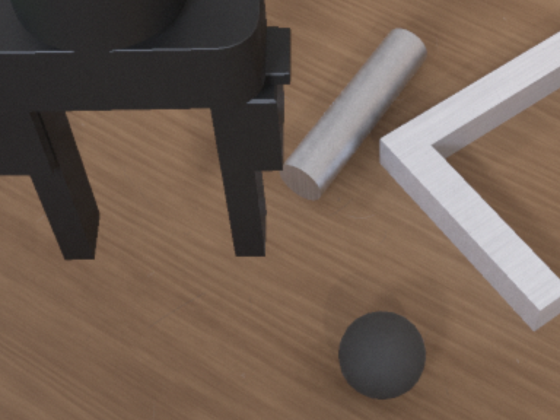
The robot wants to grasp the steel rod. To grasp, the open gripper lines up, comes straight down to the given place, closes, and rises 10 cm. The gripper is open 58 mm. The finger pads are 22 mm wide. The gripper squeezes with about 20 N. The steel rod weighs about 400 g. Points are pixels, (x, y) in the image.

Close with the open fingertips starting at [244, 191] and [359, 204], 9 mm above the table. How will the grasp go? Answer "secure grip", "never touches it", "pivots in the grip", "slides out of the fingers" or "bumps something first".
slides out of the fingers
